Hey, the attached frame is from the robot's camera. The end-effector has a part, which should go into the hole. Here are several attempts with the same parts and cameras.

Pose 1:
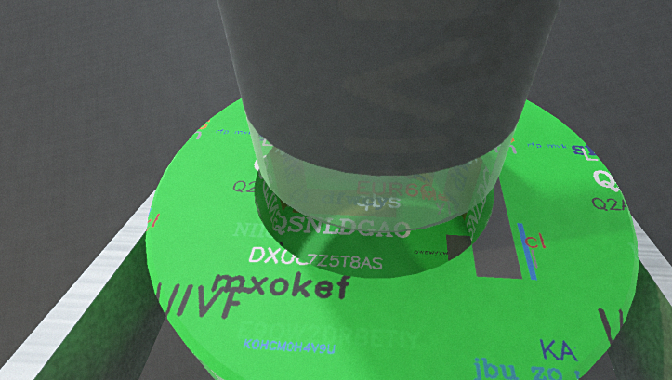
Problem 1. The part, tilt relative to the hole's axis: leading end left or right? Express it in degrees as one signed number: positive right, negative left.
0

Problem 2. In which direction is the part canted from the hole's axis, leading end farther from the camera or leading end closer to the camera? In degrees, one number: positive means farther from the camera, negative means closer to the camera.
-1
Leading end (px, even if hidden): [378, 149]

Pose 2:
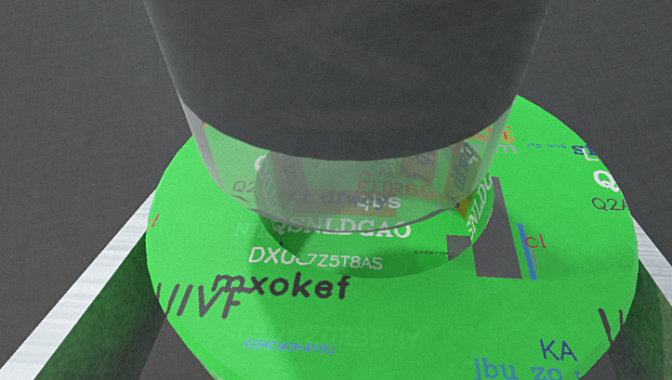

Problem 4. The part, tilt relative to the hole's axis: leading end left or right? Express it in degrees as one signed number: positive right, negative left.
-1

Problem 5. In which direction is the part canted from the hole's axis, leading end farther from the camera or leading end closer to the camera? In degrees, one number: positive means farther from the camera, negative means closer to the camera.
0
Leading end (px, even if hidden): [349, 130]

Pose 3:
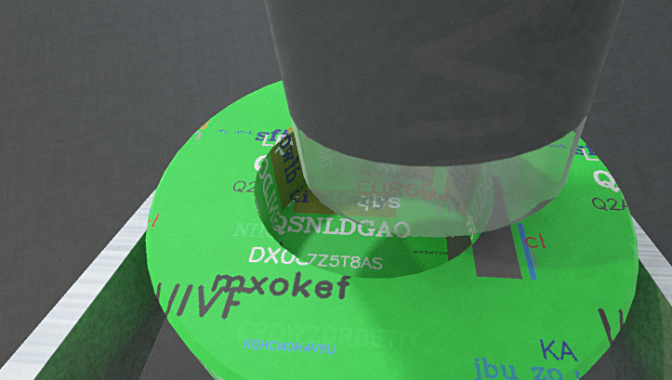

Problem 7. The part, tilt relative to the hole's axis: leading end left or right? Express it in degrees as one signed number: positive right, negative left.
6

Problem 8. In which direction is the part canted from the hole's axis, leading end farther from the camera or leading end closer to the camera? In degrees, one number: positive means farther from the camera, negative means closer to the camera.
-7
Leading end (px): [429, 157]

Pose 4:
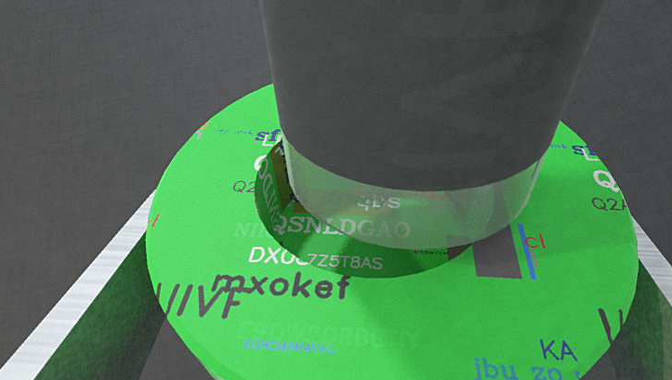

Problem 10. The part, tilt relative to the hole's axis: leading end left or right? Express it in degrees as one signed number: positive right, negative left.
1

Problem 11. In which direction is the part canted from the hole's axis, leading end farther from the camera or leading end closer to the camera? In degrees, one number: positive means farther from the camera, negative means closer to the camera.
-5
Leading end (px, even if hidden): [407, 168]

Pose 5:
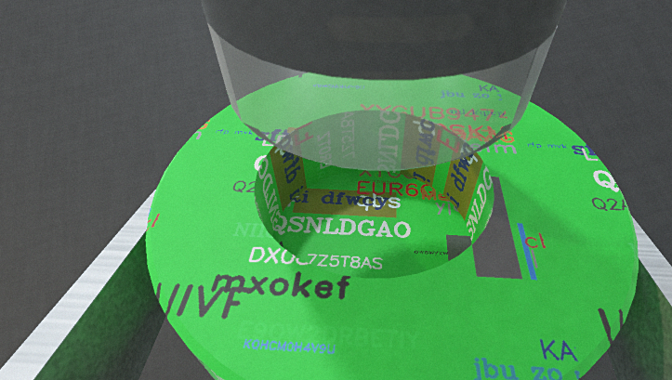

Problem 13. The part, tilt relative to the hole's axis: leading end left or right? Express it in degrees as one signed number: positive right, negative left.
0

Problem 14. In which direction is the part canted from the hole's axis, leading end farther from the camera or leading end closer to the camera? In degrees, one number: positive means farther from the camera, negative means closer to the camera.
0
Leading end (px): [377, 81]

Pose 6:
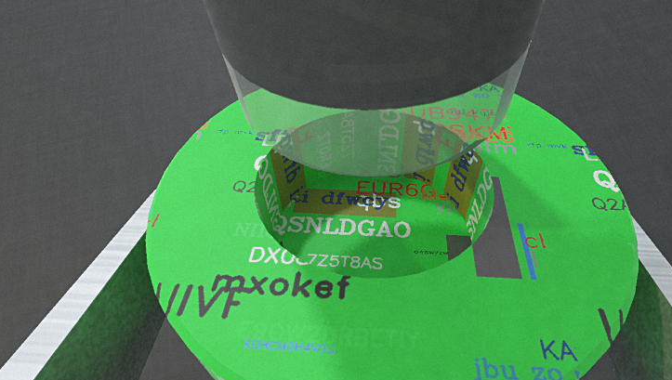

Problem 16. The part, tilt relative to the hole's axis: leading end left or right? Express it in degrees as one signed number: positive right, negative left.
2

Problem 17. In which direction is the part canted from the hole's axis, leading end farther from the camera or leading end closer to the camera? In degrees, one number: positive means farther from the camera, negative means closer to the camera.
6
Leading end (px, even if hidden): [374, 85]
